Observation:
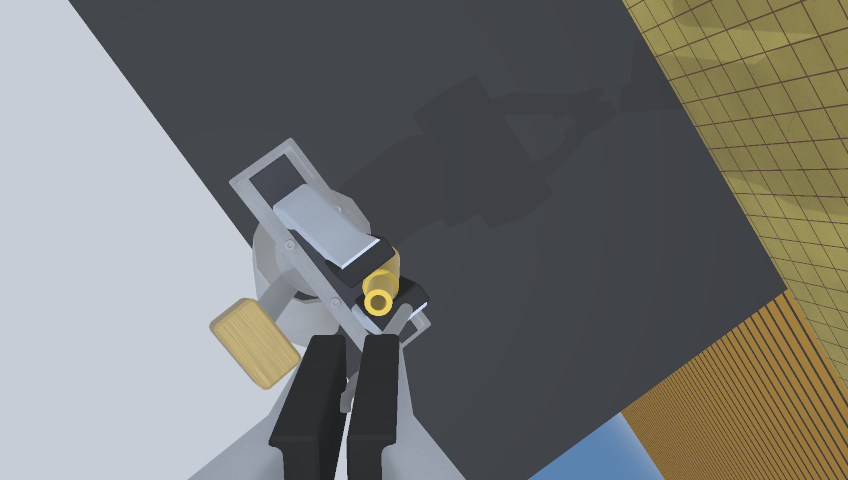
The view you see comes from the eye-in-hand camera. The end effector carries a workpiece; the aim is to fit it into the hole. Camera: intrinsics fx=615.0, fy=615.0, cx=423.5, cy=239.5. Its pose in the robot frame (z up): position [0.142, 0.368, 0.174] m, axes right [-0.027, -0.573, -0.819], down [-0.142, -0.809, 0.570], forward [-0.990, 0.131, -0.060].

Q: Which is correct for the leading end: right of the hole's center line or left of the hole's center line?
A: right
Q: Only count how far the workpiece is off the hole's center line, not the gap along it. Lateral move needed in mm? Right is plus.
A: -7.4 mm
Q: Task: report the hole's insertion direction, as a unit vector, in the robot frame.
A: [-0.94, 0.32, -0.16]
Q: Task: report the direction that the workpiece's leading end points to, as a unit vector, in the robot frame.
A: [-0.92, 0.19, -0.33]
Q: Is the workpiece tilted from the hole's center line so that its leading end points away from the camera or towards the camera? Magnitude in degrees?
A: towards, 1°
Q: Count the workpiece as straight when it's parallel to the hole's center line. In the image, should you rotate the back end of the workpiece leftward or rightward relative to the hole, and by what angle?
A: Rightward, 12°
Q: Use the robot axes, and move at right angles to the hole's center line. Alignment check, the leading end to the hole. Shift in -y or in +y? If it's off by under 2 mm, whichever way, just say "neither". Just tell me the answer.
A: +y
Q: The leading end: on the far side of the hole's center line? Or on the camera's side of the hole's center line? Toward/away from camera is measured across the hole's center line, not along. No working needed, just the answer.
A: camera's side
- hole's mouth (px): [378, 302]
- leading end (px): [406, 309]
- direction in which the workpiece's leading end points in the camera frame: [0.19, -0.22, 0.96]
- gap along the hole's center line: 6.5 mm
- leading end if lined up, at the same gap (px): [377, 310]
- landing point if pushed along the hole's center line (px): [406, 301]
